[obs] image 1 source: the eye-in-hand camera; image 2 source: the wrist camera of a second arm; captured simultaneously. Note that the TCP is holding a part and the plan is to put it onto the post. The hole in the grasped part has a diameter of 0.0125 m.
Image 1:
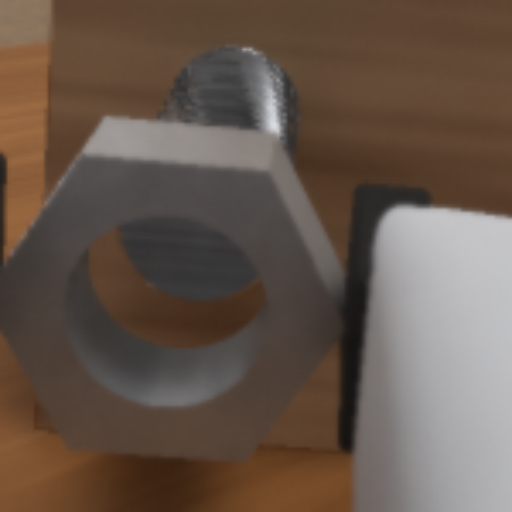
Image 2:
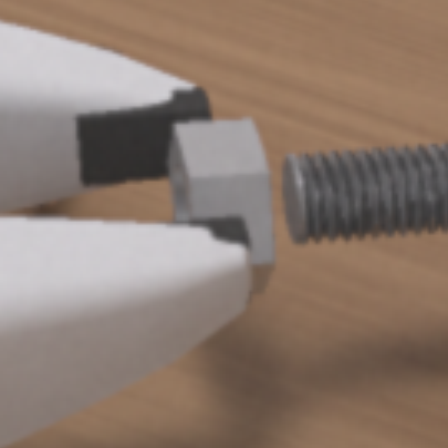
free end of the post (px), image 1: (199, 226)
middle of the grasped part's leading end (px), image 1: (182, 261)
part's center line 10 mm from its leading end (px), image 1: (166, 312)
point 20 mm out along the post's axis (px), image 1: (169, 326)
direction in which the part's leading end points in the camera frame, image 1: [-0.07, -0.29, 0.95]
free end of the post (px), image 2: (290, 199)
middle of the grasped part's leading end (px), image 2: (260, 207)
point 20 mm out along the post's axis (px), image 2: (136, 211)
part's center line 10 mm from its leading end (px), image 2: (183, 213)
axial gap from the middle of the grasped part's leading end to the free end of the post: 3.8 mm
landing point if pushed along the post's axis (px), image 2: (288, 205)
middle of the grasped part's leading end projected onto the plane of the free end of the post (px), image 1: (187, 245)
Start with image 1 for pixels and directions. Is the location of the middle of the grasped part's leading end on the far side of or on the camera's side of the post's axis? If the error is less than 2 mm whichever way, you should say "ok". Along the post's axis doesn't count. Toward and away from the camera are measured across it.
ok
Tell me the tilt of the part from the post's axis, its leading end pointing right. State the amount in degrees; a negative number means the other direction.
0
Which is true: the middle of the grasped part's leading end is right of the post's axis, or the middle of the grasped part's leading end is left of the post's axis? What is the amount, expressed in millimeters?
left, 0.4 mm
